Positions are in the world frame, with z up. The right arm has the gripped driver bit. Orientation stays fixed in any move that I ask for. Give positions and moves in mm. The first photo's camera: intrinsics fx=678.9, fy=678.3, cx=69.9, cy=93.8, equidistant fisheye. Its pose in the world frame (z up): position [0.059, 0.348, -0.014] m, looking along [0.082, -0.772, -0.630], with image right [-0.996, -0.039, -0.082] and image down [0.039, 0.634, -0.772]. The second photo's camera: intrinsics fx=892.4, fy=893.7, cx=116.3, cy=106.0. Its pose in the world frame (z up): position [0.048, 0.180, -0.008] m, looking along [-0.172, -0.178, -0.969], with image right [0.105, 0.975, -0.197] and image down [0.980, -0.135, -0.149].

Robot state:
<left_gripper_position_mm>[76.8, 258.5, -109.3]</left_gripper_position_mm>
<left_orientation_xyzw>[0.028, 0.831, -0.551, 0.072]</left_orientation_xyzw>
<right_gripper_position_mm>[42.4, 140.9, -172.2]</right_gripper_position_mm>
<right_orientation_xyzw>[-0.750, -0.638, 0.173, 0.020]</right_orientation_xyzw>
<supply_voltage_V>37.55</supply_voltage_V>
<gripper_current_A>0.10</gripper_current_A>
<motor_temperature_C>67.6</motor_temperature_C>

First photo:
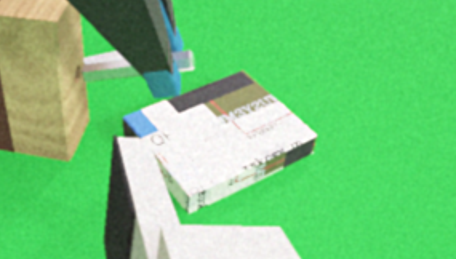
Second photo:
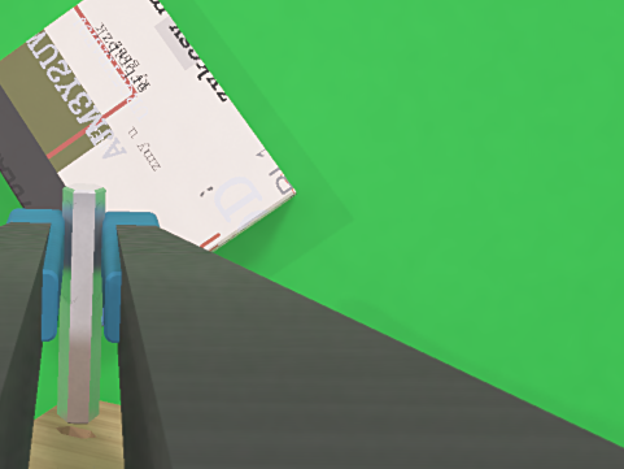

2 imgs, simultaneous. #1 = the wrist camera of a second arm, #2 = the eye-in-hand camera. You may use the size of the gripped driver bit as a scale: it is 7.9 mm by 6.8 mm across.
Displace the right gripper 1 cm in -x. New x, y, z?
[32.4, 140.9, -172.2]

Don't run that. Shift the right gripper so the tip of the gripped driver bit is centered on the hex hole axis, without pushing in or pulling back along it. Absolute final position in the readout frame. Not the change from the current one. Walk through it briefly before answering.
Now at [42.4, 140.9, -172.2]
Move by [0.0, 0.0, -0.9]
x: 42.4 + 0.0 = 42.4
y: 140.9 + 0.0 = 140.9
z: -172.2 - 0.9 = -173.1
Final answer: [42.4, 140.9, -173.1]
